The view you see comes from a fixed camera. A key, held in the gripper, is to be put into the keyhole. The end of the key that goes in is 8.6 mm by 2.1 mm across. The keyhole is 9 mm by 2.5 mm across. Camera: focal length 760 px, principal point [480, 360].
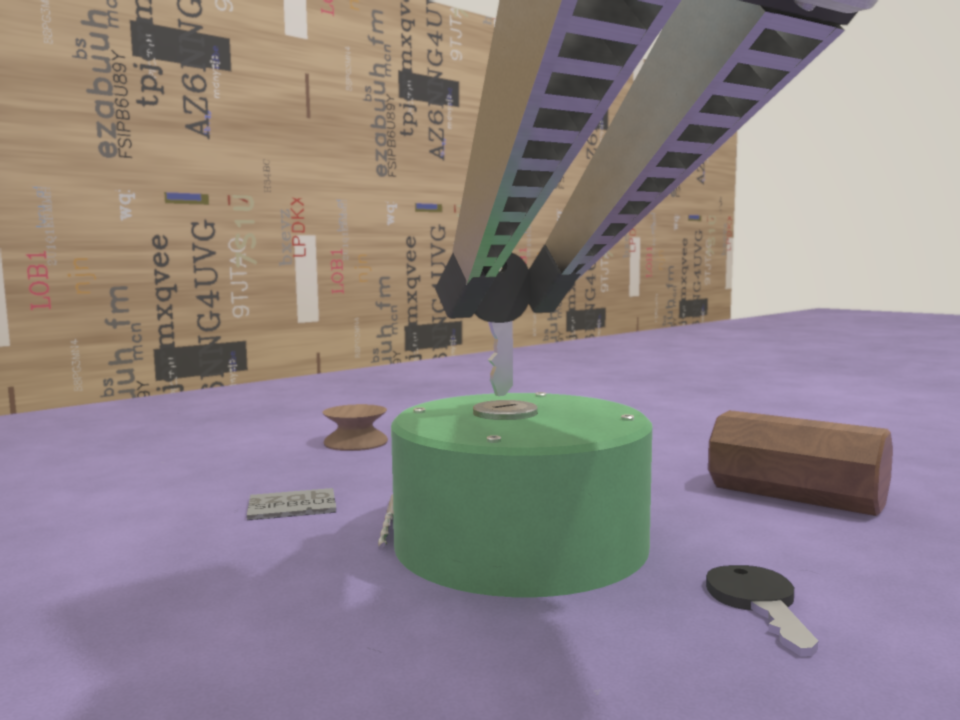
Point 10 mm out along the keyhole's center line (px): [505, 376]
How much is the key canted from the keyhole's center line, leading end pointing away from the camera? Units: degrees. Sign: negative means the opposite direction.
0
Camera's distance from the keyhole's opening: 25.2 cm
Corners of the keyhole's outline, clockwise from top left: [491, 406], [514, 403], [518, 405], [495, 408]
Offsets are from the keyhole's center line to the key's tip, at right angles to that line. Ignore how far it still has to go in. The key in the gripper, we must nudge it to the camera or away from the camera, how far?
Away from the camera, 3.3 mm.
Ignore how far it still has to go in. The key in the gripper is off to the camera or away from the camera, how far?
To the camera, 3.3 mm.
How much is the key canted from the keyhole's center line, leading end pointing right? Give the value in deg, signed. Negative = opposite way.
0
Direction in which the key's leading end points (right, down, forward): [0.01, 0.99, 0.14]
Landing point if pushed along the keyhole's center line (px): [500, 408]
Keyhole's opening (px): [505, 406]
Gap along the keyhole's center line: 4.2 mm
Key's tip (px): [500, 395]
